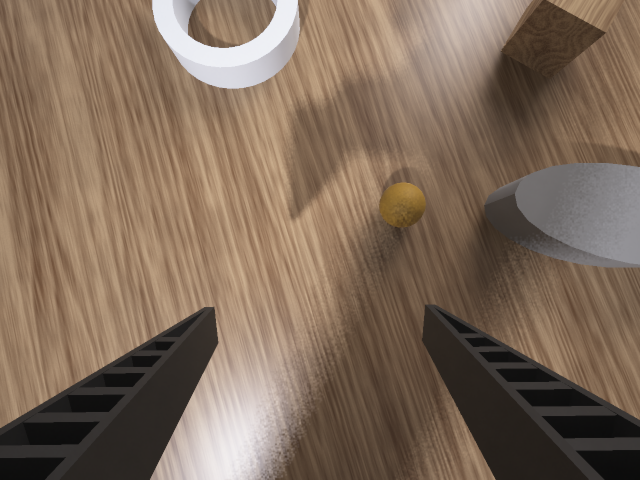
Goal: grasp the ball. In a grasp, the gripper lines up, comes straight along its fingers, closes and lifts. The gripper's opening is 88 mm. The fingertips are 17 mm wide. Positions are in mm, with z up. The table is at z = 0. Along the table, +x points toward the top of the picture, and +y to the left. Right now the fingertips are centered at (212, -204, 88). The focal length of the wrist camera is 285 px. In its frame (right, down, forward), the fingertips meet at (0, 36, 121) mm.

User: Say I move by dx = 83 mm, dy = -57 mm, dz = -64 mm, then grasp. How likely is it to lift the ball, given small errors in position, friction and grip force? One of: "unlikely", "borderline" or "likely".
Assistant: borderline

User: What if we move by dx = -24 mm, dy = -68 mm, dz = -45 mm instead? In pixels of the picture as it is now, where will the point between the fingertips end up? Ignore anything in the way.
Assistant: (438, 352)

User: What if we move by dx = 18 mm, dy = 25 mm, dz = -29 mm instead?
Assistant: (272, 278)

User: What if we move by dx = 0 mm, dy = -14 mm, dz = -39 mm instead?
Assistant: (344, 310)

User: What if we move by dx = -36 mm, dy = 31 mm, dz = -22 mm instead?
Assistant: (257, 390)
